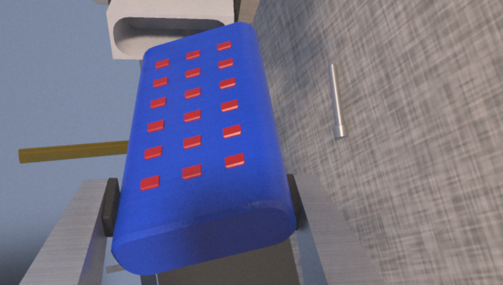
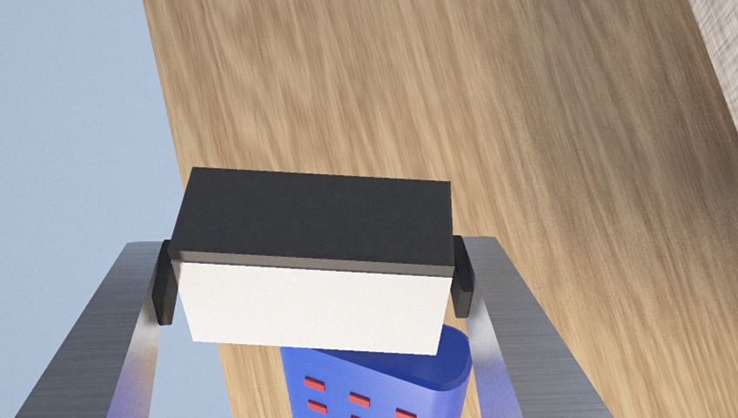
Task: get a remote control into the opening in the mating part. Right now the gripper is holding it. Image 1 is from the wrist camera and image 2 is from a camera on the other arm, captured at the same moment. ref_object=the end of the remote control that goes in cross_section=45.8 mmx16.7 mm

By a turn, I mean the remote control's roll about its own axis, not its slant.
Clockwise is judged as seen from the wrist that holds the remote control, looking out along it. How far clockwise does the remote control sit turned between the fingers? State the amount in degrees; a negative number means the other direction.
-18.3
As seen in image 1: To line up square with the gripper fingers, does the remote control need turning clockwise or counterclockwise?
clockwise
